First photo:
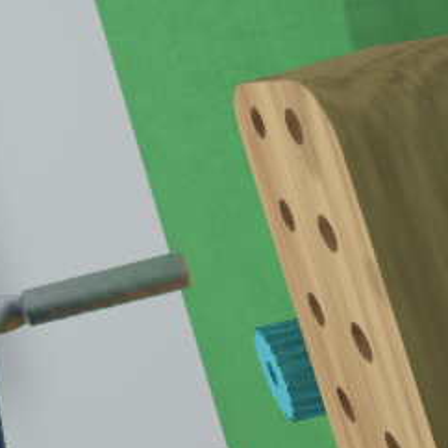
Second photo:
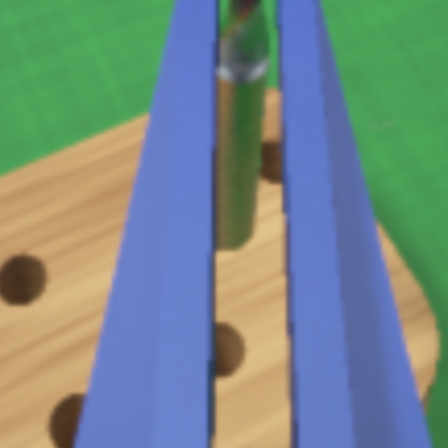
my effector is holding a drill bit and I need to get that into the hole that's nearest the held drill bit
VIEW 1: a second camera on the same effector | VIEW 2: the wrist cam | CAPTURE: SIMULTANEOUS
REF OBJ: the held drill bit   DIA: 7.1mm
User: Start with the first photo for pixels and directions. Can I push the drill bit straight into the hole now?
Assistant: Yes. It's lined up and straight, so guide it straight in.
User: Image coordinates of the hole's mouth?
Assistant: [327, 233]
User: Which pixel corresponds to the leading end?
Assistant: [186, 268]
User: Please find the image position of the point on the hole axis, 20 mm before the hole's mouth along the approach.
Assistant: [221, 259]
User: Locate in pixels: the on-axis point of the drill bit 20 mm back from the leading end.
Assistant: [85, 294]
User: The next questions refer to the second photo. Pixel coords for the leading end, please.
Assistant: [227, 227]
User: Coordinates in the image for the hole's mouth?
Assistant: [218, 349]
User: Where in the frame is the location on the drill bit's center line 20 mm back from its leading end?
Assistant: [234, 124]
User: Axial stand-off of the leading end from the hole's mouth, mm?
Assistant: 26.7 mm
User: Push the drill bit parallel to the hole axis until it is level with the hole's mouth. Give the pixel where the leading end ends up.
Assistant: [218, 349]
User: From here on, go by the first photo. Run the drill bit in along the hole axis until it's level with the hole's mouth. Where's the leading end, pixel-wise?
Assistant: [327, 233]
